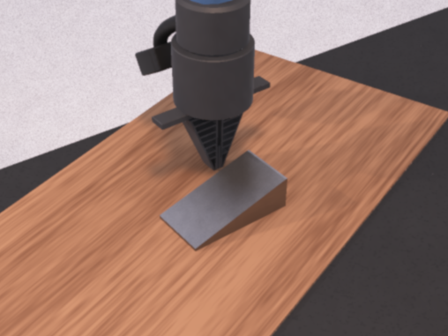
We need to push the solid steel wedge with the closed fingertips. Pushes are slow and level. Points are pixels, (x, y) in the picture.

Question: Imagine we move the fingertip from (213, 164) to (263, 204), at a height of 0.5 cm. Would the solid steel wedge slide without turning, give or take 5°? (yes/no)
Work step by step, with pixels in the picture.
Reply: In the picture, it goes mostly right.
The center of mass is at (235, 196). Projected to the push's height, it's at (235, 202).
The push's line passes above the center of mass.
Pushing right, above the center of mass, turns it clockwise.
Answer: no
